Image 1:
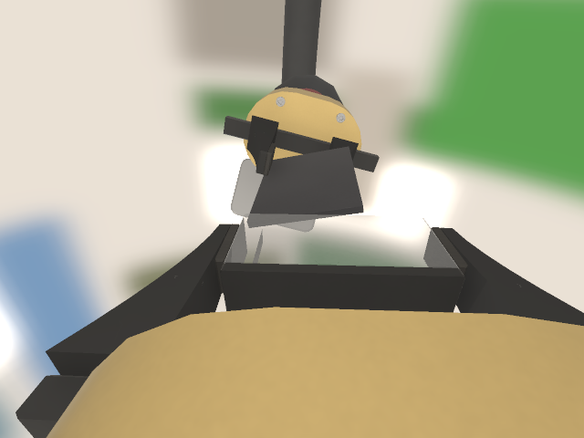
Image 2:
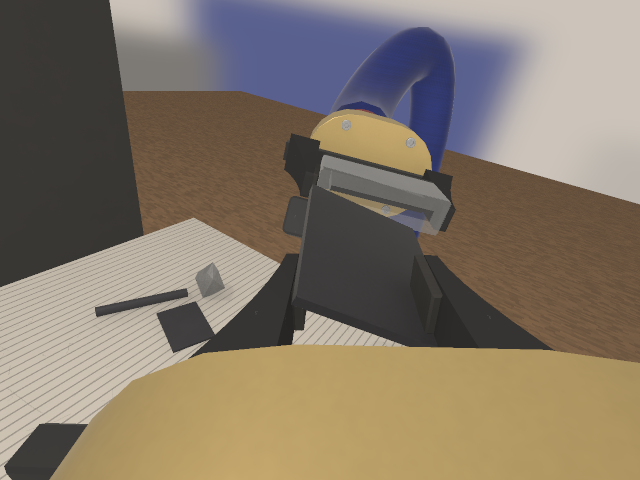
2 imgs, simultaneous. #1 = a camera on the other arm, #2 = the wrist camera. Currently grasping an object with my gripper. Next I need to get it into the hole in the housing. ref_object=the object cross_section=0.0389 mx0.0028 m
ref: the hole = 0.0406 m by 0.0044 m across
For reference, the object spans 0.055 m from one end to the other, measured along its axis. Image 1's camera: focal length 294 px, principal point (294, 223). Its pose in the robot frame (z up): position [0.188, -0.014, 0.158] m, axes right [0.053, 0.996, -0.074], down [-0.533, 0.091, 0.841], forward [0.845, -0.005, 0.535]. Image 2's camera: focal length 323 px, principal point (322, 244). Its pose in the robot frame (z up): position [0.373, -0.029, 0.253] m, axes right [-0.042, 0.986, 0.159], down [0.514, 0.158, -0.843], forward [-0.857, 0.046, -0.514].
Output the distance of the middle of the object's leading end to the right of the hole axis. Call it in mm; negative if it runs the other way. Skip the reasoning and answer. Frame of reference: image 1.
-8

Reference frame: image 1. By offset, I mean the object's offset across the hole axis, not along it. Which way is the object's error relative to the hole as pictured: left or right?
Left
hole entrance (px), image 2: (381, 203)
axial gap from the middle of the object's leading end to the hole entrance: 12 mm

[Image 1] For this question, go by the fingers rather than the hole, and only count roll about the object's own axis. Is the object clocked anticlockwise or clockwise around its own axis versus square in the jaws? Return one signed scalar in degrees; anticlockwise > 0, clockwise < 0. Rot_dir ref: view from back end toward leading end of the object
-25.5

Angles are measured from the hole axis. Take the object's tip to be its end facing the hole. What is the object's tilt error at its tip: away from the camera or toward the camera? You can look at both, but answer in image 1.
The tip is off by 4.7° away from the camera.
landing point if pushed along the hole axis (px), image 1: (302, 236)
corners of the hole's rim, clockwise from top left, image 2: (331, 185), (434, 211), (429, 221), (328, 196)
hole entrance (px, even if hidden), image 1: (331, 236)
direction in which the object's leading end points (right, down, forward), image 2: [0.03, -0.55, 0.84]
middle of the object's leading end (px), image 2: (362, 210)

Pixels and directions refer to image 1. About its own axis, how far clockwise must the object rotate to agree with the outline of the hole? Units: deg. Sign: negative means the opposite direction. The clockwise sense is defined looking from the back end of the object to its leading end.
-11.2

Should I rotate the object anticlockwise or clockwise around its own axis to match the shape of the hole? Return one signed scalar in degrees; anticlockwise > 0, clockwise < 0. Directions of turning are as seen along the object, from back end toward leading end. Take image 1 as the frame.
11.2
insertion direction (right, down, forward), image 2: [0.03, -0.47, 0.88]
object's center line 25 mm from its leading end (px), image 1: (306, 183)
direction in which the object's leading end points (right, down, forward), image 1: [-0.07, 0.56, -0.83]

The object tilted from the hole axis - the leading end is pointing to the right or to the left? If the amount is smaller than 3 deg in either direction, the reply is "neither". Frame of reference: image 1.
neither
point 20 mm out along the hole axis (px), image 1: (327, 206)
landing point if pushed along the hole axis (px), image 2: (360, 198)
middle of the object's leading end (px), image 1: (303, 217)
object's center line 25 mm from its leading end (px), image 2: (369, 250)
